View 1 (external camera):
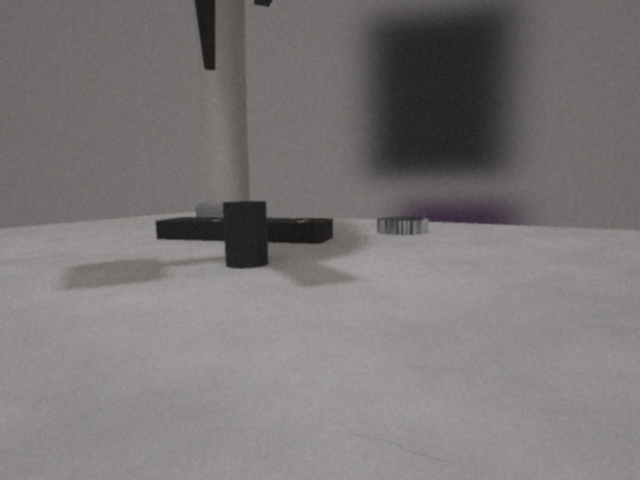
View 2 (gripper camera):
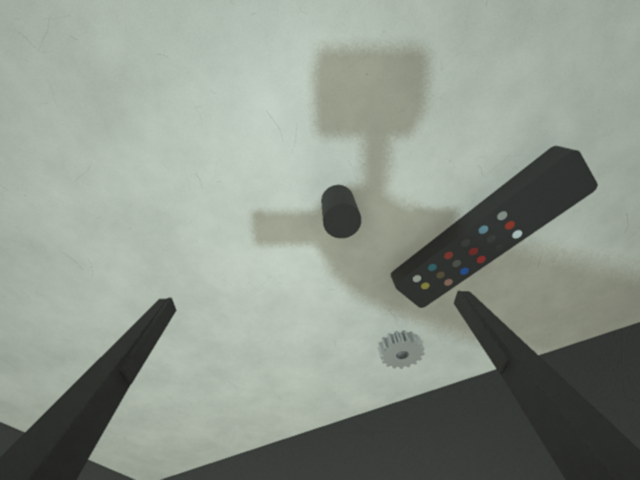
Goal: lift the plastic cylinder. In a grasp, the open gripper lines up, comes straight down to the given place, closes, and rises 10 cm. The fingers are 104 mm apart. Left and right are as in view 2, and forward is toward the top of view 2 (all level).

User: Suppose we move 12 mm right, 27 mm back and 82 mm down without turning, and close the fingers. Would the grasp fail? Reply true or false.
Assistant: true

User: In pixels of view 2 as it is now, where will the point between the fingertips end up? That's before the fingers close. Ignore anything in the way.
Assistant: [332, 247]

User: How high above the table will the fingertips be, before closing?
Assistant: 40 mm

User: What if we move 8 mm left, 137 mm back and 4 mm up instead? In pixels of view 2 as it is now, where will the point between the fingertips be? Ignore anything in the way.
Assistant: [305, 472]

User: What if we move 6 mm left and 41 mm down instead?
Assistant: [302, 243]

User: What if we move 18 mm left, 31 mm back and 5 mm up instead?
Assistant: [272, 365]

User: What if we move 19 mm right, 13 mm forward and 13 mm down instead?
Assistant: [363, 250]
